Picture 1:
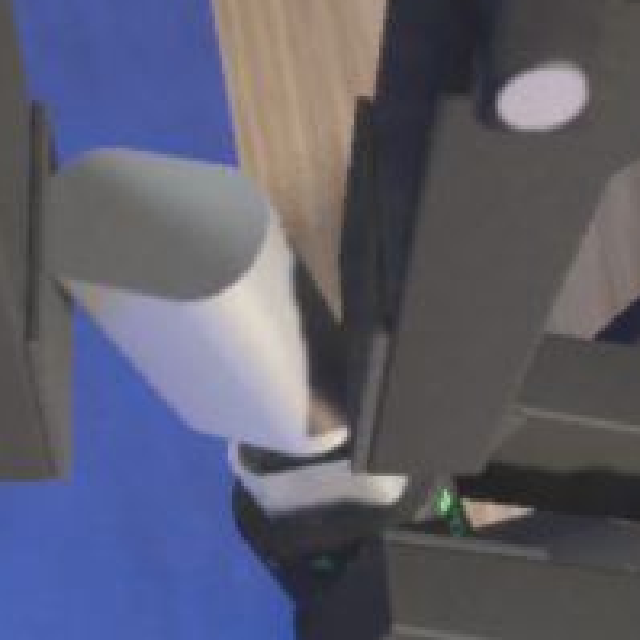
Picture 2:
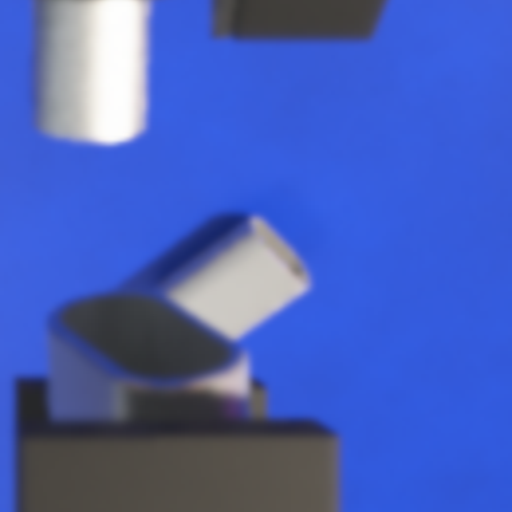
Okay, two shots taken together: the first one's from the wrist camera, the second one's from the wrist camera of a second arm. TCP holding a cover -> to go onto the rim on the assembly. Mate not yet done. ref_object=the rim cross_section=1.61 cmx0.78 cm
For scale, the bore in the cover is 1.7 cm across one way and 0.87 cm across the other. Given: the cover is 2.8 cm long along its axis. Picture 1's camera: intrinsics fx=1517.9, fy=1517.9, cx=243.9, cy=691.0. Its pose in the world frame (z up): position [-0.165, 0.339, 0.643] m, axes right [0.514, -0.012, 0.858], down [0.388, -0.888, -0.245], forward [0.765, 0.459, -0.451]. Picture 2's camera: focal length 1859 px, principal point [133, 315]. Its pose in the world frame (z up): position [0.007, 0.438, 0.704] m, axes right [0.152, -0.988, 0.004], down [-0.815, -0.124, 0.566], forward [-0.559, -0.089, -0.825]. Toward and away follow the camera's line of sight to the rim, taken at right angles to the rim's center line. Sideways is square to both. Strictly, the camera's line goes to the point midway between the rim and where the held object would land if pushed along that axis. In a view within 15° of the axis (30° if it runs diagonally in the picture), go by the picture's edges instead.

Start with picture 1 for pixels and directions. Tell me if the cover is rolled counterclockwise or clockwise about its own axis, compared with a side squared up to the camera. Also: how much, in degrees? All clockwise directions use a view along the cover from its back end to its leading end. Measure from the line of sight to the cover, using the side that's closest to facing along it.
Counterclockwise, 36°
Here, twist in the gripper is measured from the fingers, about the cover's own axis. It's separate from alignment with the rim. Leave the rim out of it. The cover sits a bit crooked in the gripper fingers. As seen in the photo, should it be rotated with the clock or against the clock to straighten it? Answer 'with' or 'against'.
against
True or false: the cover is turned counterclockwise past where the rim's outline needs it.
False
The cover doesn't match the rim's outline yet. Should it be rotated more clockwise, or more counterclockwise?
It should be rotated more counterclockwise.
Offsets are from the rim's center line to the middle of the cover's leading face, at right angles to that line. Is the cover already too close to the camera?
Yes
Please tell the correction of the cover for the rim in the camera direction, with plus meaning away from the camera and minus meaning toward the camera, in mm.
+5 mm
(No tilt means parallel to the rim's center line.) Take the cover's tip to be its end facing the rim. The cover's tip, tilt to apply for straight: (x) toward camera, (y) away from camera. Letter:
x
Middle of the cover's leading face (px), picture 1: [267, 388]
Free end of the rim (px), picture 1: [304, 437]
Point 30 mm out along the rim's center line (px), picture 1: [198, 263]
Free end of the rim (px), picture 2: [85, 105]
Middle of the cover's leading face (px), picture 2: [143, 334]
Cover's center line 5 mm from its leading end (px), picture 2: [145, 395]
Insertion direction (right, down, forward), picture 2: [0.04, -0.92, -0.39]
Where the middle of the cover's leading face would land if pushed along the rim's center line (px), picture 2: [153, 112]
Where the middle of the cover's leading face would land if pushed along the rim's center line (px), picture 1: [321, 476]
